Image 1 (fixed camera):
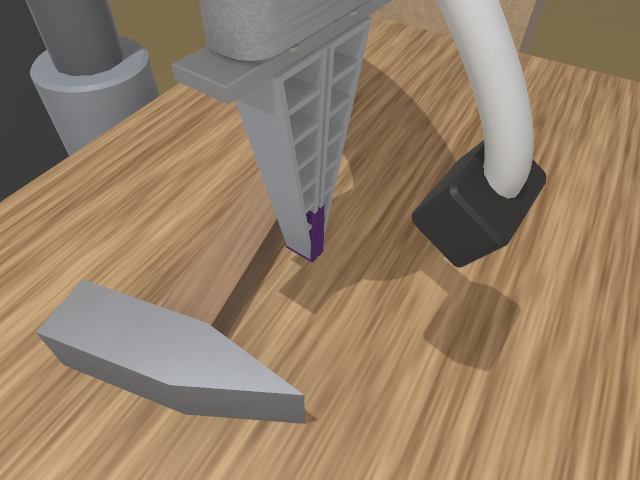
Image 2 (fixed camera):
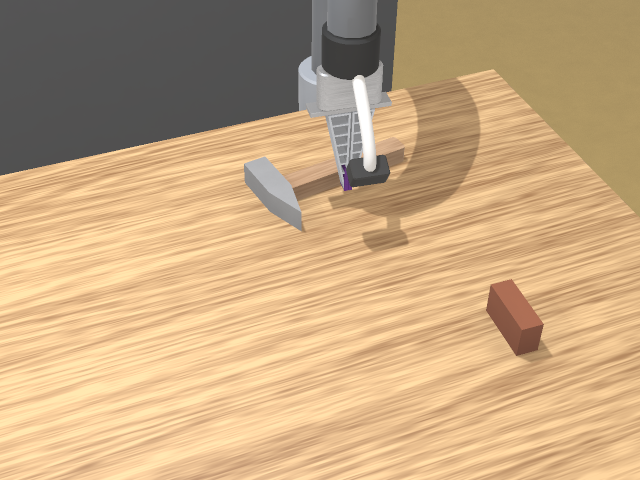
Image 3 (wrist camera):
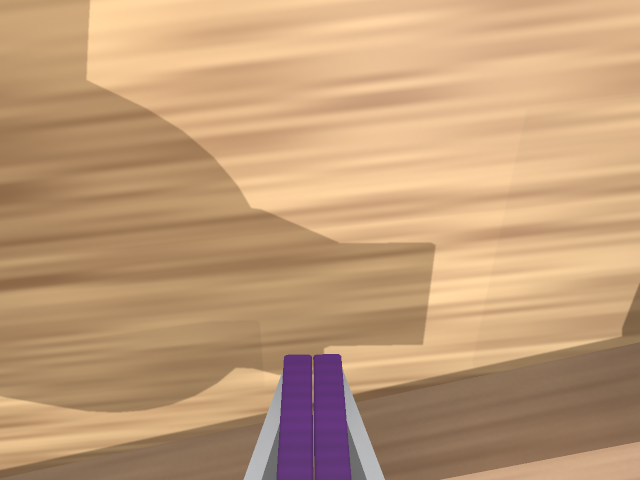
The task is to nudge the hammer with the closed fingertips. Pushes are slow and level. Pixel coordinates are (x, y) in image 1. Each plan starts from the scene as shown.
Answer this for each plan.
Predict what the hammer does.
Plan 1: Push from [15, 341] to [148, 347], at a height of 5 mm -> It slides along with almost no turn.
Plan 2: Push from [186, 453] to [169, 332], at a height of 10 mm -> It slides along with almost no turn.
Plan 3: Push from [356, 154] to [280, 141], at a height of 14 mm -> It slides, and turns counterclockwise by about 15° (seen from above).
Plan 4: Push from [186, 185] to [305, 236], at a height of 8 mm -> It slides, and turns clockwise by about 30° (seen from above).
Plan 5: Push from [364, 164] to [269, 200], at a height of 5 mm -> It slides, and turns counterclockwise by about 15° (seen from above).
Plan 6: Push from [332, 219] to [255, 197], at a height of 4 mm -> It slides, and turns counterclockwise by about 20° (seen from above).
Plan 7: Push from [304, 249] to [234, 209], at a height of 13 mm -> It slides, and turns counterclockwise by about 25° (seen from above).
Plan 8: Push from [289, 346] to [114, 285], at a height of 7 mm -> It slides, and turns counterclockwise by about 60° (seen from above).
